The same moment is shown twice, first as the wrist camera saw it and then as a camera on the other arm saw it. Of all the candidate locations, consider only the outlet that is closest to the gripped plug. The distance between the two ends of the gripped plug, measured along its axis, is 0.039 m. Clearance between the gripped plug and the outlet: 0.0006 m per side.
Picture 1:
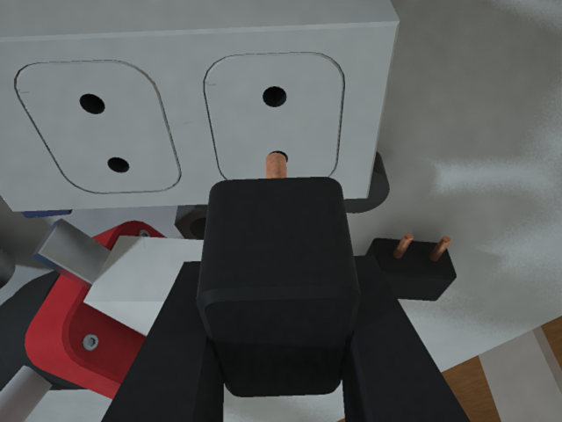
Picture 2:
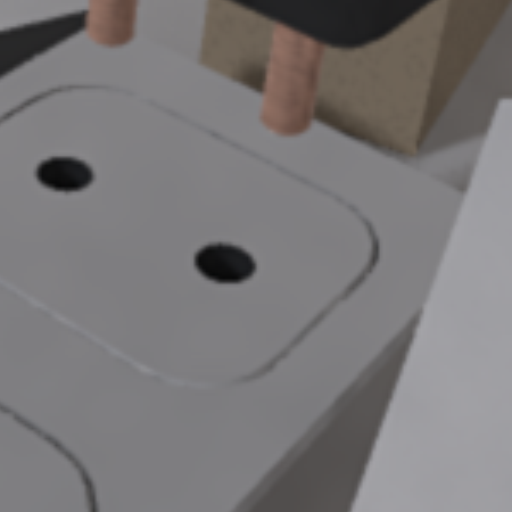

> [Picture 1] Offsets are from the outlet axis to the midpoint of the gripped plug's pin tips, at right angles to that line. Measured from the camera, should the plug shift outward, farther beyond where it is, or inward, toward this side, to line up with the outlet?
Inward
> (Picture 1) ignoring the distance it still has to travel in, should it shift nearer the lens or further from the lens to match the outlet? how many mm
nearer the lens, 3.7 mm
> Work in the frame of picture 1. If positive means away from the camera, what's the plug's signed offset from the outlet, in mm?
+3.7 mm
